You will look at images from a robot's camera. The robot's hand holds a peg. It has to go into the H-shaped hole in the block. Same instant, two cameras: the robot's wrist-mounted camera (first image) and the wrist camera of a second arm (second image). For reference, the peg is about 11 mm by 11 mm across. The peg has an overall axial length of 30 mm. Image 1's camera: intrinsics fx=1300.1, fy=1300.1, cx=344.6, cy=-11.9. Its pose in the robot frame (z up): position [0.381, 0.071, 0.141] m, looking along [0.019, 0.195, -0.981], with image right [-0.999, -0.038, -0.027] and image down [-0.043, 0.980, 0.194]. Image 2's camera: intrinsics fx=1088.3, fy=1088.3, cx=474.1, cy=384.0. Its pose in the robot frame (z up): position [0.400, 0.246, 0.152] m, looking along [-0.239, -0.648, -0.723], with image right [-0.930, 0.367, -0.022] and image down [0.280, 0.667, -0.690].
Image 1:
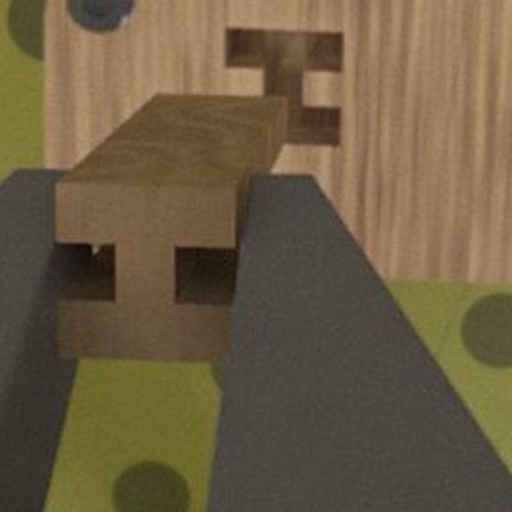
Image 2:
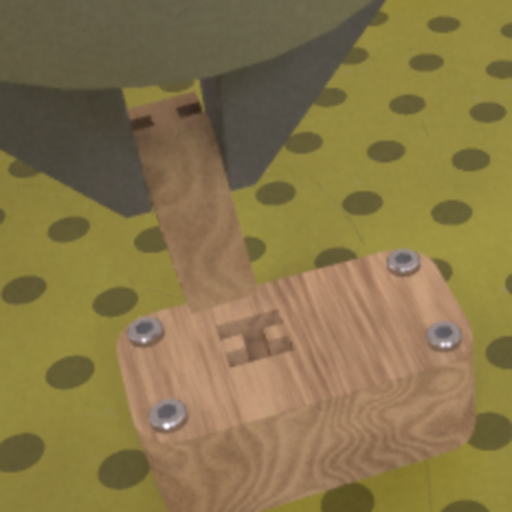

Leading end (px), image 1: (221, 159)
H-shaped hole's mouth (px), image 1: (283, 87)
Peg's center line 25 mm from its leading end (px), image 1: (161, 249)
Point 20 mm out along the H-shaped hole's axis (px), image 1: (264, 154)
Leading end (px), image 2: (217, 285)
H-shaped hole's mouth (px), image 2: (254, 337)
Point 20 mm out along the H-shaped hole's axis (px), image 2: (233, 247)
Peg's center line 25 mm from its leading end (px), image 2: (174, 147)
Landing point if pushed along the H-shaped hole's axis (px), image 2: (234, 352)
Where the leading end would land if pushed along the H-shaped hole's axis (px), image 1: (240, 108)

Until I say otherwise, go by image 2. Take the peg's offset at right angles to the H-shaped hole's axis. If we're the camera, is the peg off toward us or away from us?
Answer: toward us

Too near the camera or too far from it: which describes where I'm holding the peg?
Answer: Too near the camera.

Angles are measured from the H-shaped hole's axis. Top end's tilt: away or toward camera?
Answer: away

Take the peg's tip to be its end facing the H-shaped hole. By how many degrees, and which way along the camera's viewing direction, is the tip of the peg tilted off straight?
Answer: 5° toward the camera

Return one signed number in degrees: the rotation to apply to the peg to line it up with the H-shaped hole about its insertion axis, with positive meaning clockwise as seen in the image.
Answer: 2

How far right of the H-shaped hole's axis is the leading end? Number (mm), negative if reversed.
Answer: -4

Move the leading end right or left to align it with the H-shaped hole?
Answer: Right

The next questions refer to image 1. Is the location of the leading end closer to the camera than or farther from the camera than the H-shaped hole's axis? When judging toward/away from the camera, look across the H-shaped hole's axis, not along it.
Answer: Farther

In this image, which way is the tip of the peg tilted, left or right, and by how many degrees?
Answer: Right, 3 degrees
